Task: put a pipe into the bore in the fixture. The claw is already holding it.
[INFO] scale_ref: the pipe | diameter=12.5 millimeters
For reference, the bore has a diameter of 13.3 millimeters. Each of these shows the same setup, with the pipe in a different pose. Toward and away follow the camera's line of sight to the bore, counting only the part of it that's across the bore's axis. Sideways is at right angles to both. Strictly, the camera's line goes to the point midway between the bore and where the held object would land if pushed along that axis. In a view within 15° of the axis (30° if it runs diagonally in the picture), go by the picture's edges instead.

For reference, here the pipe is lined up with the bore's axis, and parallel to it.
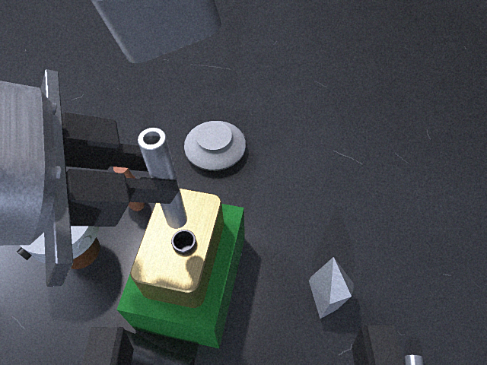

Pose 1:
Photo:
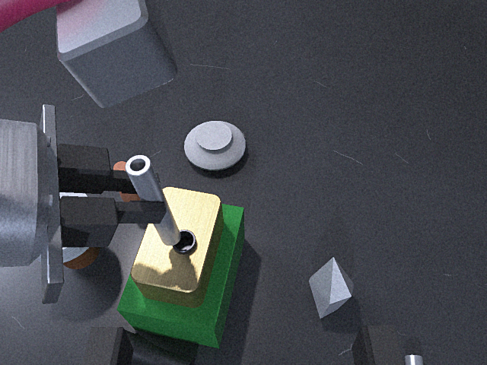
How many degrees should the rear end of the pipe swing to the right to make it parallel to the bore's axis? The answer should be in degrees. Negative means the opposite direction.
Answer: 2
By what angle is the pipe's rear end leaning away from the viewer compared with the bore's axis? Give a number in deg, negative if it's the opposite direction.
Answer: 2
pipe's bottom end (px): x=171, y=236
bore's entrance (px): x=183, y=240

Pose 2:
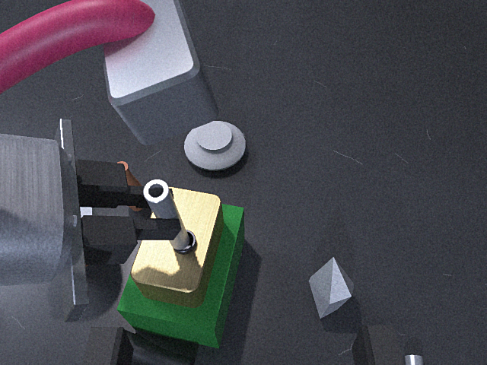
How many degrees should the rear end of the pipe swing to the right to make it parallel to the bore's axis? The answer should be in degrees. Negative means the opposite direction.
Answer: 2
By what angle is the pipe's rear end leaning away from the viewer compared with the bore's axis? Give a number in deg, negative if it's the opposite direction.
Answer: -6
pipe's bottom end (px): x=179, y=240
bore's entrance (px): x=183, y=240

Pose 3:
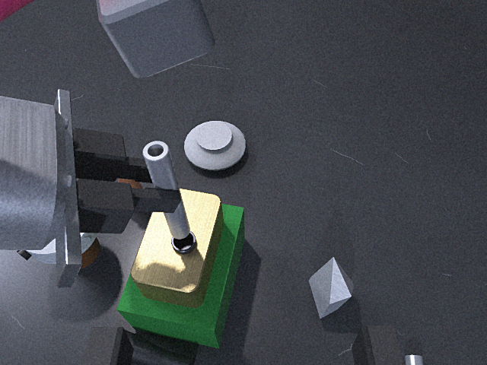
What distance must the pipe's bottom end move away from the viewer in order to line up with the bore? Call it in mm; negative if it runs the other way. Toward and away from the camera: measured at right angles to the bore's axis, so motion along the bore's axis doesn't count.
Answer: 0.0
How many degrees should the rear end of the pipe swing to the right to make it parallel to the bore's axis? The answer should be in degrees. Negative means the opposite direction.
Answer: 0
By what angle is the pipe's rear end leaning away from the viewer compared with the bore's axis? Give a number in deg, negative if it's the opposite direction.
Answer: 3
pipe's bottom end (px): x=180, y=230
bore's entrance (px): x=183, y=240

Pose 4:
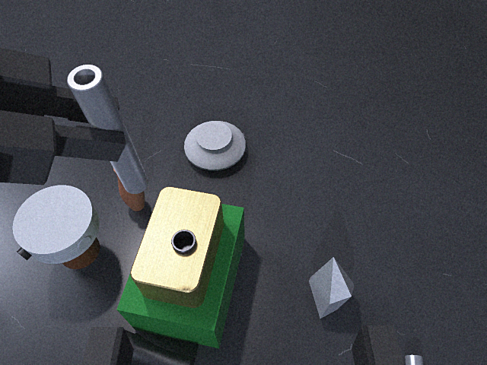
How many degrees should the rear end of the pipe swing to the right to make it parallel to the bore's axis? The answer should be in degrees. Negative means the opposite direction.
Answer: 2
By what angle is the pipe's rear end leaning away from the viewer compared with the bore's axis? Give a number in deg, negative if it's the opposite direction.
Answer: -3
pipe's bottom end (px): x=136, y=183
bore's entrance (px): x=183, y=240

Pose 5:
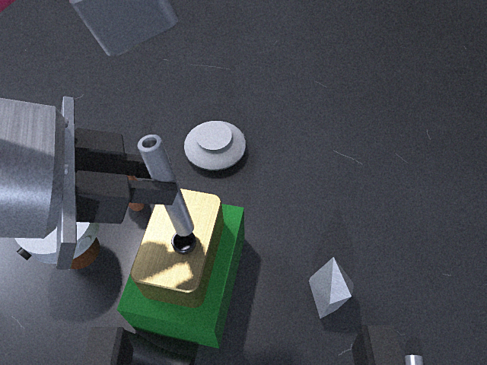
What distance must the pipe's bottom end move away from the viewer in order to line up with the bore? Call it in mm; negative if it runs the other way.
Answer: -3.9
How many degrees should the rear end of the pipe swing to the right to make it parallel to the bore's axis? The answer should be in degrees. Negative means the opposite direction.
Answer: 4
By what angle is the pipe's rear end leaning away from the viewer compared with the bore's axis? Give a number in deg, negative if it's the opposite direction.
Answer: 9
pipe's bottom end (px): x=184, y=228
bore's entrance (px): x=183, y=240

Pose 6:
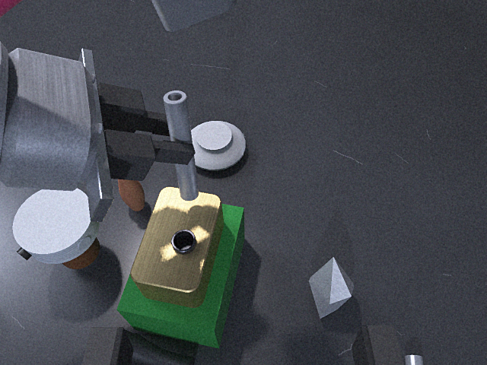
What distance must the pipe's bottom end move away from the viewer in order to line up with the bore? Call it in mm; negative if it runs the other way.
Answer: -26.1
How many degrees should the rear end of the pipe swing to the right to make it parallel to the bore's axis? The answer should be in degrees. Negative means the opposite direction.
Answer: -4
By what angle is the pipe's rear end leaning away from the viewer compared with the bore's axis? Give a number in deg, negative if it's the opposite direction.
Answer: 11
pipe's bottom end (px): x=189, y=194
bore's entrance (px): x=183, y=240

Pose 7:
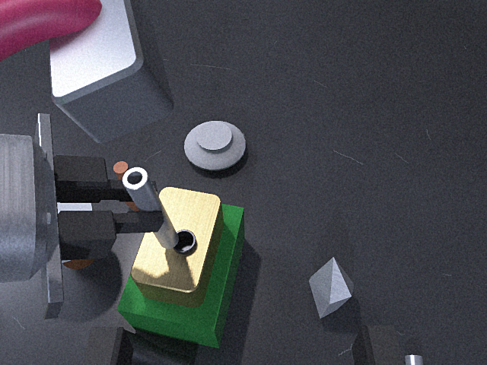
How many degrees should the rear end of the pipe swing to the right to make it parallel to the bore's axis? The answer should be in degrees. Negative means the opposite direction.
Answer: 4
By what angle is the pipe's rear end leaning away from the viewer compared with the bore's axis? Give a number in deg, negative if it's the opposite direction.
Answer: -1
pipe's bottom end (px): x=169, y=239
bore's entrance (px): x=183, y=240
